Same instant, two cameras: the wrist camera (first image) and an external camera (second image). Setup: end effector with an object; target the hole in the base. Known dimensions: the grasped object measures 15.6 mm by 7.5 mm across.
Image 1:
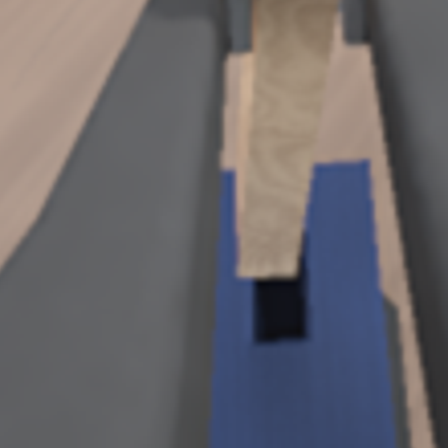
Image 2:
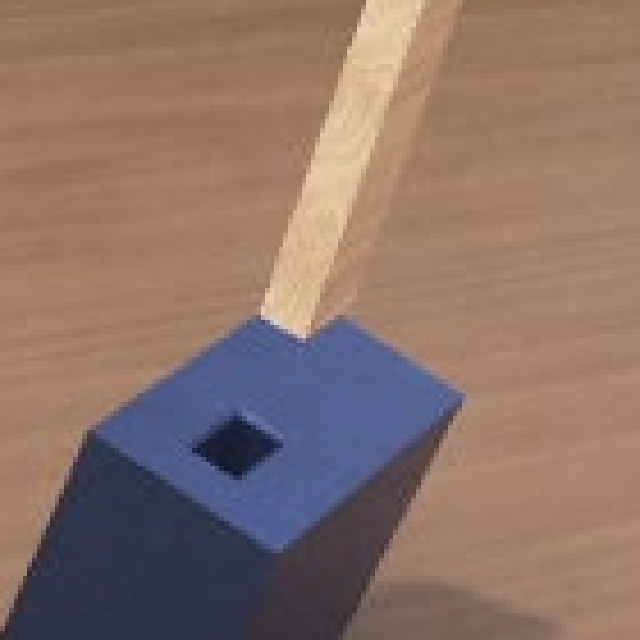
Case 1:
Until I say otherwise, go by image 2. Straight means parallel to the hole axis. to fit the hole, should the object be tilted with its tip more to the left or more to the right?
left
